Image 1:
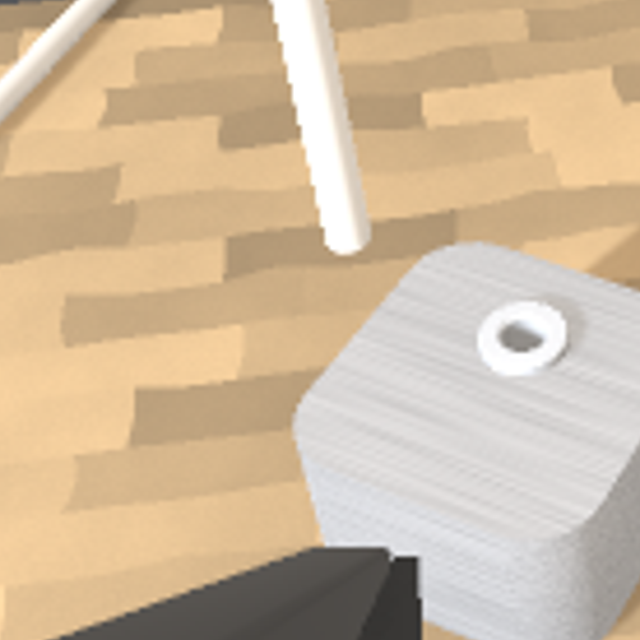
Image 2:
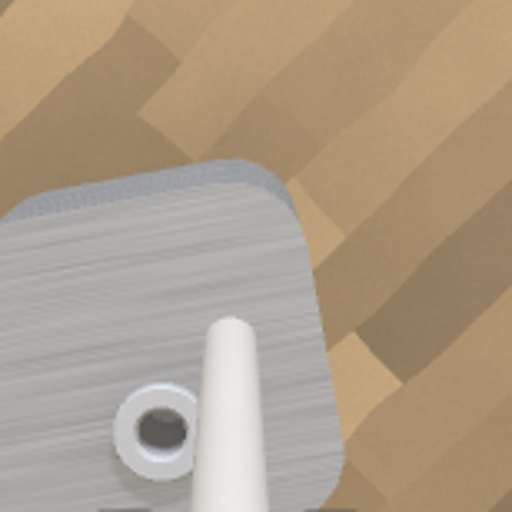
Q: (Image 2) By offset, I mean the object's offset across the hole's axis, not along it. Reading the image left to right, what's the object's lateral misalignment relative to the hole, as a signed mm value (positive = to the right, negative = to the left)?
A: +7.8 mm
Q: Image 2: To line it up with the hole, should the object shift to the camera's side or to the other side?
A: the other side
